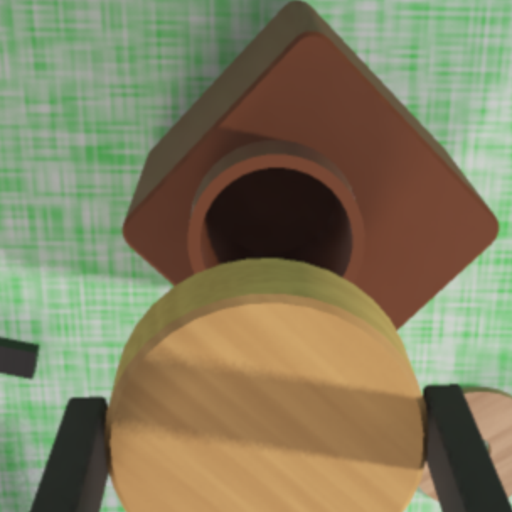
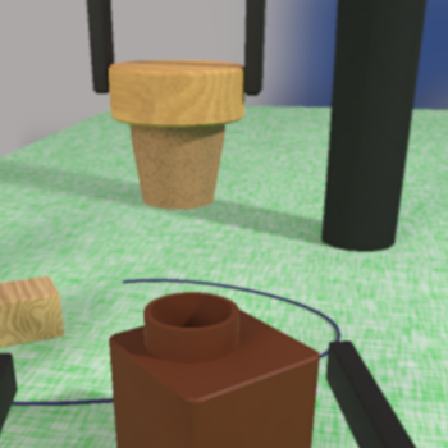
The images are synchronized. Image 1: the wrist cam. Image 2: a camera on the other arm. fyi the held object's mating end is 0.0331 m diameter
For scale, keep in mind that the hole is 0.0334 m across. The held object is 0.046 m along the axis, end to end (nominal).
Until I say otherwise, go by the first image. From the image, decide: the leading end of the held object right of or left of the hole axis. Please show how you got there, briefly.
Leading end at [260, 328], hole at [276, 243]
Gap along the axis ≈ 45.0 mm
Pushed straight in, it lands at [257, 251]
Its miss has a component of 19.9 px left
Scale that way ≈ 4.58 px/mm
Offset = 19.9 / 4.58 = 4.3 mm
=> Left
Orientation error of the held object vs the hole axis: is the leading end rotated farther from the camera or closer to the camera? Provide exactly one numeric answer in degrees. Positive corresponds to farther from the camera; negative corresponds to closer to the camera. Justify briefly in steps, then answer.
Leading end at [260, 328]
30 mm back along its center line: [264, 401]
If it were straight, that would be at [262, 401]
The difference has a component of 0.1 px farther from the camera
At about 5.81 px/mm, that's 0.1 / 5.81 = 0.0 mm
Its rear end leans asin(0.0 / 30) = 0° that way
=> 0
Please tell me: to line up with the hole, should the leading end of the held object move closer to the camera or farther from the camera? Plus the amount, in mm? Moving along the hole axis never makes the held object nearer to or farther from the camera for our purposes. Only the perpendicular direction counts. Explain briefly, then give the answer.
The first image: leading end at [260, 328], hole at [276, 243]
The second image: leading end at [178, 199], hole at [191, 310]
Let g be the gap along the axis, d the offset away from the first image's camera, and s the offset to the right in the first image
s ≈ -4.4 mm
In the first image it looks 14.9 mm out along the axis: 0.3 g + 0.95 d + 0.03 s = 14.9
In the second image it looks 40.8 mm out along the axis: 0.91 g - 0.4 d - 0.06 s = 40.8
Solving: g = 45.2 mm, d = 1.5 mm
=> 1.5 mm closer
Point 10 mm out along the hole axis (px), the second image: [191, 287]
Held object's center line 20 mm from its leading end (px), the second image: [177, 143]
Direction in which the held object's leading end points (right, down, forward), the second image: [0.00, 0.88, 0.47]
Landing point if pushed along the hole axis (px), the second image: [180, 311]
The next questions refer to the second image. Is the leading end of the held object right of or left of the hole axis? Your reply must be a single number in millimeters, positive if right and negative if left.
-4.5
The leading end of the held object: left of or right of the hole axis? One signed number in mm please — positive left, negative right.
+4.5
